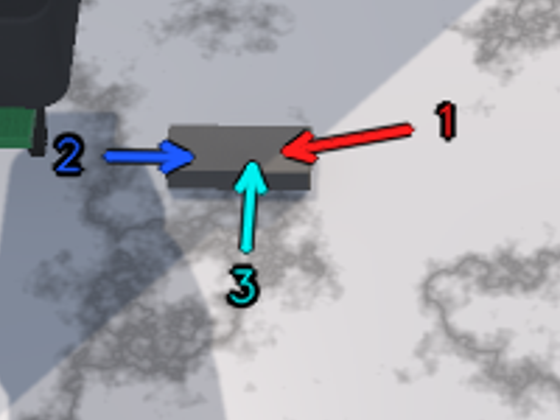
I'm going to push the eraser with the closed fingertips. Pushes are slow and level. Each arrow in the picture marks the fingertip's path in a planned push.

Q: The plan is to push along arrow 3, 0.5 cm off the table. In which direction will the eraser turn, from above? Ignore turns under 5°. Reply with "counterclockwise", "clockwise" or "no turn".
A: counterclockwise
